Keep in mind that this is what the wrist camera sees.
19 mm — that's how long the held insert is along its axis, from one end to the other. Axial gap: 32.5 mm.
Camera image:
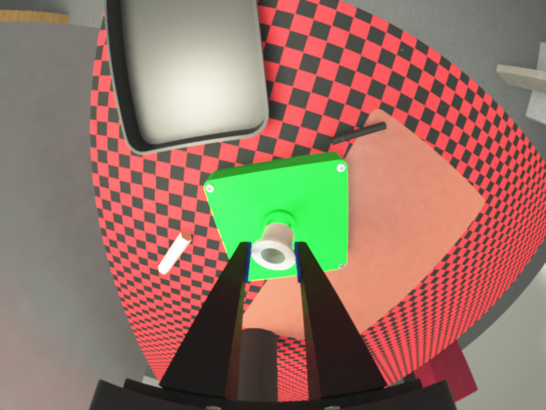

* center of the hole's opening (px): (278, 227)
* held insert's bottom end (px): (279, 234)
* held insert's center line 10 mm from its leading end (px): (275, 245)
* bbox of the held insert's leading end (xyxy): [264, 222, 294, 244]
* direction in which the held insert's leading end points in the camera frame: [0.22, -0.62, 0.76]
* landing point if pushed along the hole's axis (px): (278, 208)
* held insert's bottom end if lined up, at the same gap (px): (279, 254)
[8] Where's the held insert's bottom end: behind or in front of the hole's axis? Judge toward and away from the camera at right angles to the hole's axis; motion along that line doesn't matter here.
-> in front
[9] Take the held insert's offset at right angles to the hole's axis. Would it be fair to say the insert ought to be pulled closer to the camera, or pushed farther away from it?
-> pushed
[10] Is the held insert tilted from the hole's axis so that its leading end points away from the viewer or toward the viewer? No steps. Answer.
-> toward
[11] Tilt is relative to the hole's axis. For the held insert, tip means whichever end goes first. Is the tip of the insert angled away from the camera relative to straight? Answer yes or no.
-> no
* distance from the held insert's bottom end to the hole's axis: 18 mm
